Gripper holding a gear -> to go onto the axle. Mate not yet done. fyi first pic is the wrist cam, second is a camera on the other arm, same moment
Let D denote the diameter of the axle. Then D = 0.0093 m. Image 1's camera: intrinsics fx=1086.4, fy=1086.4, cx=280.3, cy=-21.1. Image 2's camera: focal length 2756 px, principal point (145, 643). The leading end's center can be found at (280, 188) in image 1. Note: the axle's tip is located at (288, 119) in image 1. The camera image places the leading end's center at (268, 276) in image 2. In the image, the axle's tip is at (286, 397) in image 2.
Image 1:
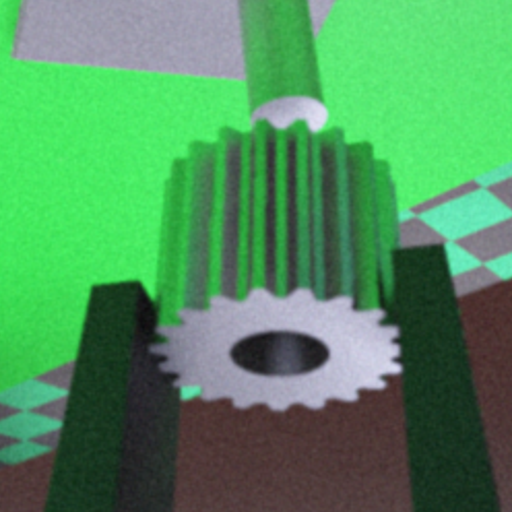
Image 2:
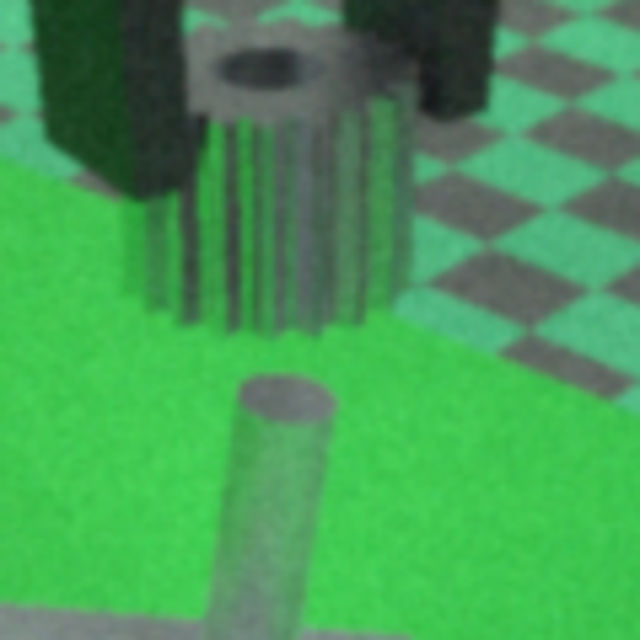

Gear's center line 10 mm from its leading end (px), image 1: (280, 269)
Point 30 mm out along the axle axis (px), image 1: (322, 365)
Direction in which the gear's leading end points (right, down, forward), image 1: [0.00, -0.71, 0.71]
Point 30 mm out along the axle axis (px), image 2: (333, 89)
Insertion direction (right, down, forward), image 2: [-0.10, 0.81, 0.57]
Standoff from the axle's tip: 11 mm
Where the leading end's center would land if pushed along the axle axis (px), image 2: (252, 383)
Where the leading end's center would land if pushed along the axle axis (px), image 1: (269, 107)
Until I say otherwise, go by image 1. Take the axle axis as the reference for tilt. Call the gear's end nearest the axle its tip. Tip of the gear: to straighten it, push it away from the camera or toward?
Toward
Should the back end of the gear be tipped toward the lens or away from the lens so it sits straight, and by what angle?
Away from the lens, 5°
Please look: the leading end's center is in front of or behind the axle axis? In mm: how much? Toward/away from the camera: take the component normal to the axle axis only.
3 mm in front
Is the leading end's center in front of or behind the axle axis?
In front
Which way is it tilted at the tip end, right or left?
right
